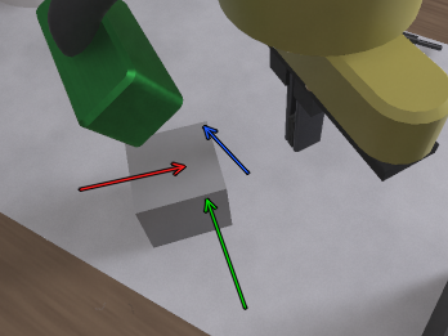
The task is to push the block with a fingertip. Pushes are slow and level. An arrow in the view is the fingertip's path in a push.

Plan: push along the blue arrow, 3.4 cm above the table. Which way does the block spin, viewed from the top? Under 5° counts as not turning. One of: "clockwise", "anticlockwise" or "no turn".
anticlockwise
